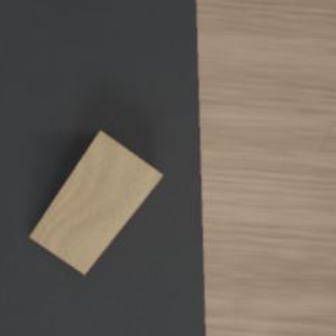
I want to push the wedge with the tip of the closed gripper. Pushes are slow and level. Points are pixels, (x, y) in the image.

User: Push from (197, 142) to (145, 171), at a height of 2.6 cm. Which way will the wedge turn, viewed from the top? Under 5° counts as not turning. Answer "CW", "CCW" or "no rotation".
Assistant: no rotation
